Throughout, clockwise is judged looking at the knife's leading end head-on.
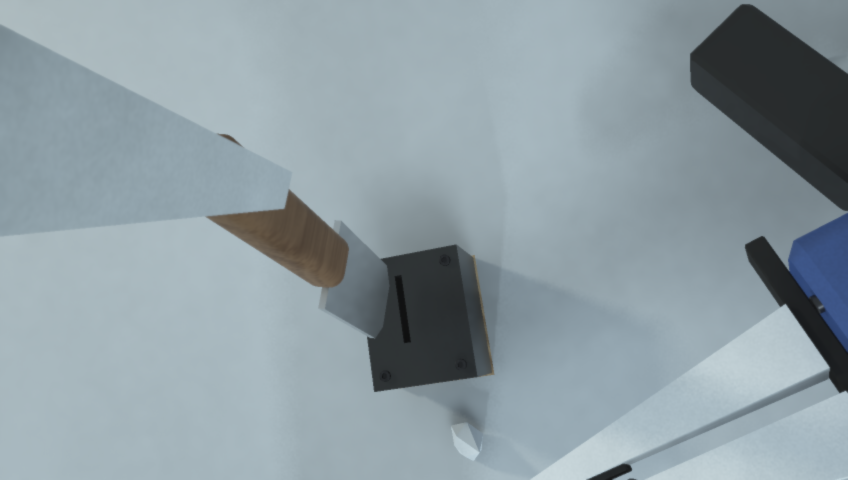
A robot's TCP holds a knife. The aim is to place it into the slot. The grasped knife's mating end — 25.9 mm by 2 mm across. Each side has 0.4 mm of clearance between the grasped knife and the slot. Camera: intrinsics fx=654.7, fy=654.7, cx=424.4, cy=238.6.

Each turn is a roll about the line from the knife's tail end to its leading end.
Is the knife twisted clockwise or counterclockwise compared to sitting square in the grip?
clockwise
